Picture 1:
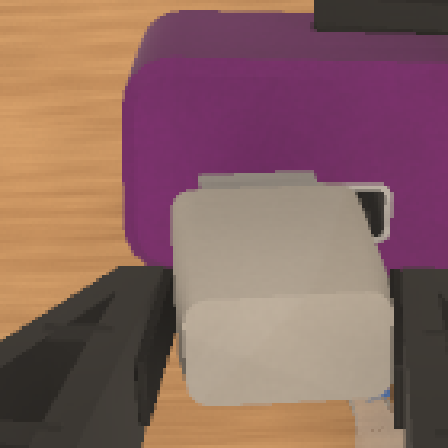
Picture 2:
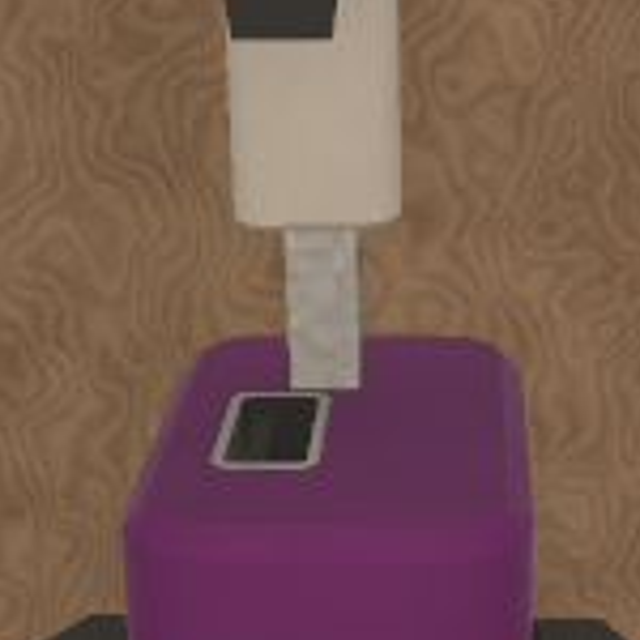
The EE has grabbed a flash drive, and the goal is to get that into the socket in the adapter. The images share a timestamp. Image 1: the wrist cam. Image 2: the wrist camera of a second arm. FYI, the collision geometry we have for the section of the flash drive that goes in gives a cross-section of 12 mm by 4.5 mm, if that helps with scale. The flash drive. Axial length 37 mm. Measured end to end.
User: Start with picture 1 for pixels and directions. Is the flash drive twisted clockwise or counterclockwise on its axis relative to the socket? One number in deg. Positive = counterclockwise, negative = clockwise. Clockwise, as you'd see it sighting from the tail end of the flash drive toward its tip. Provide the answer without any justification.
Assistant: 2
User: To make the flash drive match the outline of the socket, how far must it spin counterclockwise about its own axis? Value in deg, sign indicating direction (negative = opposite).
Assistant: -2
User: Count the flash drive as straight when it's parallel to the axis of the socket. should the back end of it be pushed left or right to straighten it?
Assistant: left
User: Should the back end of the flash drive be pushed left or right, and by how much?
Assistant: Left, 5°
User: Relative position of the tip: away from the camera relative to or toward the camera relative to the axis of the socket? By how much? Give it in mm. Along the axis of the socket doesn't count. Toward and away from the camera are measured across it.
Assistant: Toward, 3 mm
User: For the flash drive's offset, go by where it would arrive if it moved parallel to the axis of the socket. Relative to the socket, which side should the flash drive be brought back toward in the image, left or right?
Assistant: Right
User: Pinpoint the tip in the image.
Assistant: x=256, y=192
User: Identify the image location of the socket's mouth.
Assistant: x=324, y=212
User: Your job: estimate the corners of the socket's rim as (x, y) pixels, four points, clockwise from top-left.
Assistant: x=265, y=188, x=385, y=190, x=383, y=236, x=264, y=234
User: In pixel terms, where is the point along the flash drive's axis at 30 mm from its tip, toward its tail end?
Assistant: x=281, y=312
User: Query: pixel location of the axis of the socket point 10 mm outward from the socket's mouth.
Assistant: x=328, y=247
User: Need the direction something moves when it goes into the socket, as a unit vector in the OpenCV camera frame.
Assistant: [-0.13, -0.18, 0.98]
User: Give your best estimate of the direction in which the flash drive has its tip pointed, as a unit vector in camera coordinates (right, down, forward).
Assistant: [-0.21, -0.19, 0.96]
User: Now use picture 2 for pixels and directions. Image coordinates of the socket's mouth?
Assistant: x=273, y=429
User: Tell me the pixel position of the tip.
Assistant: x=328, y=356
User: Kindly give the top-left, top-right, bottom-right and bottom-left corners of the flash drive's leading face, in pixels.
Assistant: x=298, y=324, x=362, y=322, x=360, y=391, x=290, y=392
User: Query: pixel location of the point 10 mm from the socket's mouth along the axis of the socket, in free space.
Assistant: x=268, y=280
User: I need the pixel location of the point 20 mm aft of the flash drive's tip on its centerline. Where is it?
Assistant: x=317, y=69
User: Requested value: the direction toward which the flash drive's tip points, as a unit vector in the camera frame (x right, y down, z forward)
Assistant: [0.01, 0.95, 0.32]
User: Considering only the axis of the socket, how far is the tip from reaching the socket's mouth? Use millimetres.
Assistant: 3 mm
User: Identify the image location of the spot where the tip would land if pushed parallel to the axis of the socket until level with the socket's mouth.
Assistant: x=328, y=392
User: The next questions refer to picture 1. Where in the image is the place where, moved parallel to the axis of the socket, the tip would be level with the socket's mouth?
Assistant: x=257, y=183
